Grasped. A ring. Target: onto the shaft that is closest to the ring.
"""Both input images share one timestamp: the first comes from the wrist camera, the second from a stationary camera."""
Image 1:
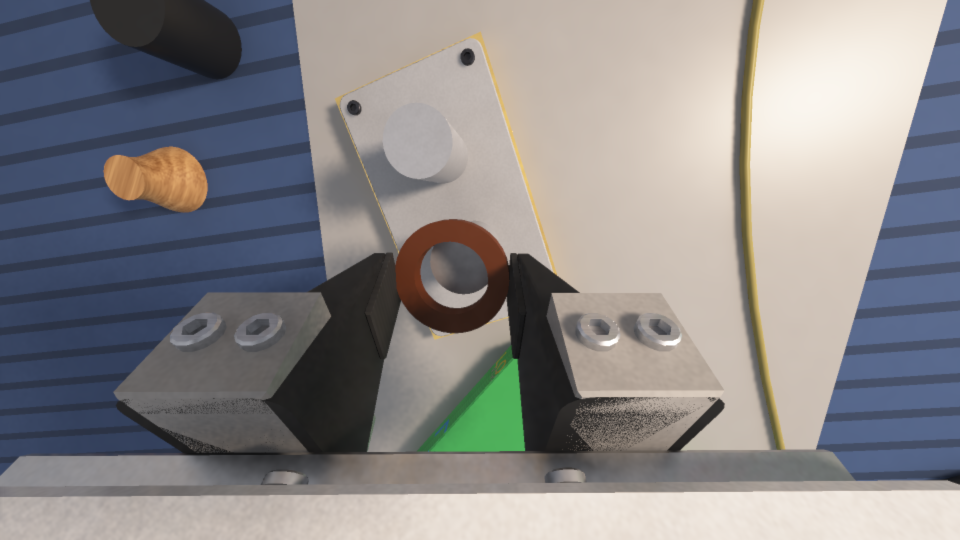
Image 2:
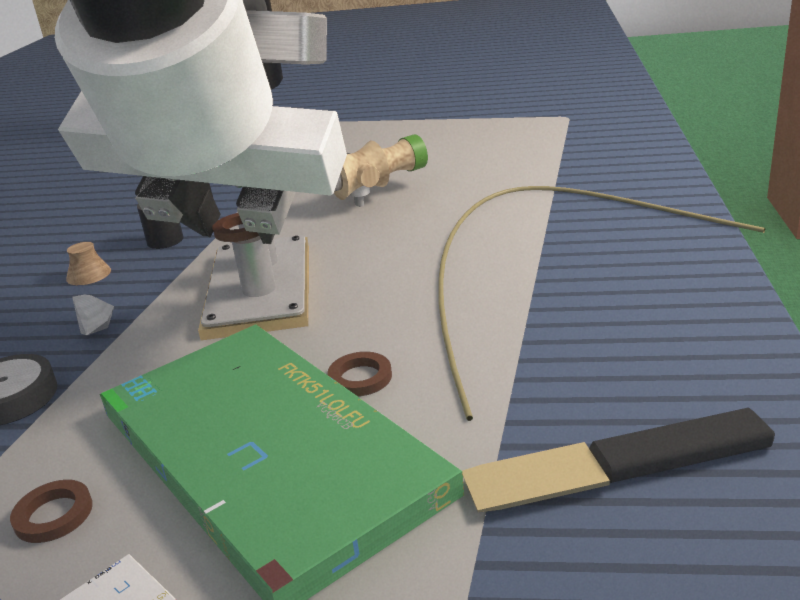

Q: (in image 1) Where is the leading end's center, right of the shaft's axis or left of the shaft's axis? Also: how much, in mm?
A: left, 2 mm
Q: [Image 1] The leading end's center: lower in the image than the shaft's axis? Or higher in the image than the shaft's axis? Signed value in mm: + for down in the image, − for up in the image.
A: 2
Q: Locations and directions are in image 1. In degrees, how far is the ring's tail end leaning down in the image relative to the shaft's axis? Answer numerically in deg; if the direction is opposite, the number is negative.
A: -1
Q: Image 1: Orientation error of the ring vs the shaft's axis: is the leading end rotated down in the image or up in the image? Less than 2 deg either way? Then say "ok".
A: ok
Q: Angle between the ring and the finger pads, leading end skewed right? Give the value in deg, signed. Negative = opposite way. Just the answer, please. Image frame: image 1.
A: 8
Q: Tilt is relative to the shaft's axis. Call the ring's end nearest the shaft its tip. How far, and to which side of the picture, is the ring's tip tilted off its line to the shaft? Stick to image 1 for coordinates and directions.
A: 2° to the right
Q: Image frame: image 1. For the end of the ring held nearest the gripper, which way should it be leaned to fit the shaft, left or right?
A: right
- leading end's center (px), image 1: (454, 274)
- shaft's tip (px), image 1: (462, 262)
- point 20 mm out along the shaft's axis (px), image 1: (449, 282)
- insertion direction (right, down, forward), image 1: [0.09, -0.23, 0.97]
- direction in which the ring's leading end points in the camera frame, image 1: [0.12, -0.21, 0.97]
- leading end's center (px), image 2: (242, 230)
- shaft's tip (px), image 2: (248, 236)
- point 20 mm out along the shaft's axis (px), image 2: (241, 201)
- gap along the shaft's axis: 4 mm
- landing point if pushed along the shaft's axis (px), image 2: (243, 238)
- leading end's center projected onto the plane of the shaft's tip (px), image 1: (457, 270)
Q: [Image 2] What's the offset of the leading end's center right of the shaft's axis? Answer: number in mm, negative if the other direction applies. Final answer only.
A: -2
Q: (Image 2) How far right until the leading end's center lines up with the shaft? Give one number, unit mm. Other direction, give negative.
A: 2
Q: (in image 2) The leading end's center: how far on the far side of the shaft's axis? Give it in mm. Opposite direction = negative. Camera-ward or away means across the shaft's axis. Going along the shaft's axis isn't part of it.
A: -1
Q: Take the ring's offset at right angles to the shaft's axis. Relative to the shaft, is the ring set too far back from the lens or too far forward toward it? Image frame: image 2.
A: Too far forward toward the lens, 1 mm.
